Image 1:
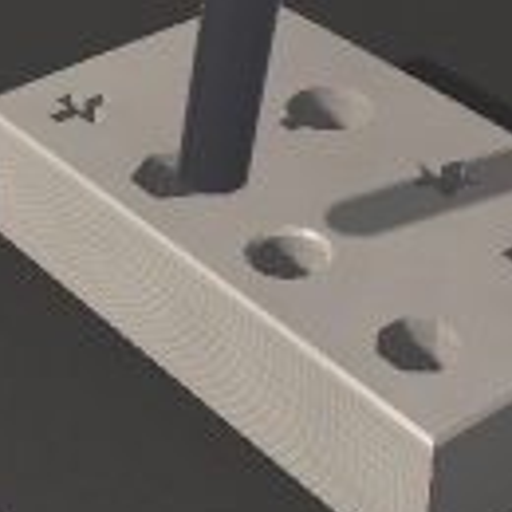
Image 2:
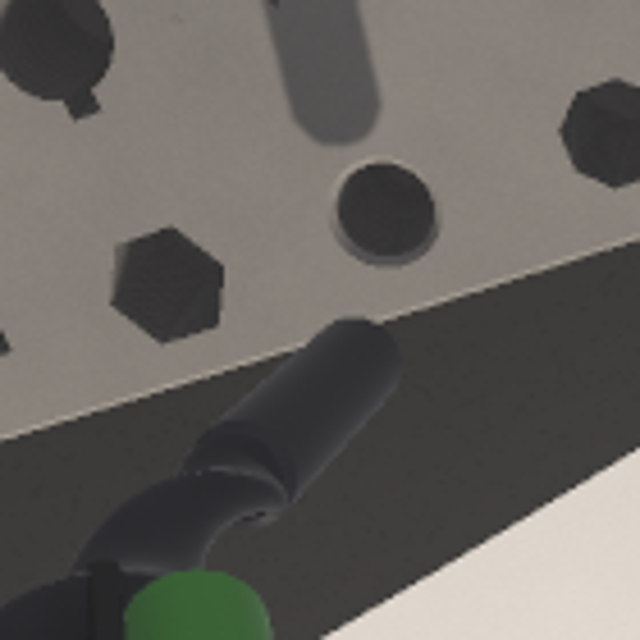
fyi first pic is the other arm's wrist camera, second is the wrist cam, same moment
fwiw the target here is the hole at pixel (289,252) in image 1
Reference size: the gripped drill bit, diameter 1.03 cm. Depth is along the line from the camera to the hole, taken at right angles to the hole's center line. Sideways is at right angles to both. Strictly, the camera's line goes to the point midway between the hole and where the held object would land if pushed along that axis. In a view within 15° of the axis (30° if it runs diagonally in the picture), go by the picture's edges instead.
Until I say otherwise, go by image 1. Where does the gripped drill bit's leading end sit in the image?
[211, 181]
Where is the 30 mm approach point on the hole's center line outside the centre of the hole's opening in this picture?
[290, 80]
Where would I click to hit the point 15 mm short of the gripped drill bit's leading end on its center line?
[226, 88]
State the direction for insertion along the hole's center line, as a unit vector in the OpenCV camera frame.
[-0.05, 0.65, 0.76]
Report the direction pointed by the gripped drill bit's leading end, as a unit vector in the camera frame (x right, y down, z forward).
[-0.20, 0.72, 0.67]
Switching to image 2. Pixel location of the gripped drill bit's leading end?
[358, 360]
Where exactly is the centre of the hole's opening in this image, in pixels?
[383, 213]
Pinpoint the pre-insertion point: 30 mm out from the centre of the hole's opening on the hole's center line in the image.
[329, 316]
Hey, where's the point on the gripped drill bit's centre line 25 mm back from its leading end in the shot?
[297, 420]
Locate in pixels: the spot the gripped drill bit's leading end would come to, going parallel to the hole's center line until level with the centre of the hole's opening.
[383, 306]
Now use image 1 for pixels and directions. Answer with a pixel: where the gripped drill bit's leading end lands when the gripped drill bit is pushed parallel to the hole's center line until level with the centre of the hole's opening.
[214, 265]
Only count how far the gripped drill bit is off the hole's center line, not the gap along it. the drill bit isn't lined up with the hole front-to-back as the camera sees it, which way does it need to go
back, away from the camera
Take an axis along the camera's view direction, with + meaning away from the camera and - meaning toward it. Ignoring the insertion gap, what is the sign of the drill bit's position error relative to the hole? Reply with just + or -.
-
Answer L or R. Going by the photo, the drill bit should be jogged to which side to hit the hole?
R
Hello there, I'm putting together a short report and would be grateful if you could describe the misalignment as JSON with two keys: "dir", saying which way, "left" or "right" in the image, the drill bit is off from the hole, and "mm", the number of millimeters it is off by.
{"dir": "left", "mm": 11.3}
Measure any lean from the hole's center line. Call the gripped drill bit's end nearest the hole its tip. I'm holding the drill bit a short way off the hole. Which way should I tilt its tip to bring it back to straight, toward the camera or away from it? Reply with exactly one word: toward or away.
away
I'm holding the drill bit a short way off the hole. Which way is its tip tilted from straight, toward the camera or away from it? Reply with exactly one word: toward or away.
toward
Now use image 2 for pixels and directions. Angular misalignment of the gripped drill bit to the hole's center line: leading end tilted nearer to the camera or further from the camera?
further
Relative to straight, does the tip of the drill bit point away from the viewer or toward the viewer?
away
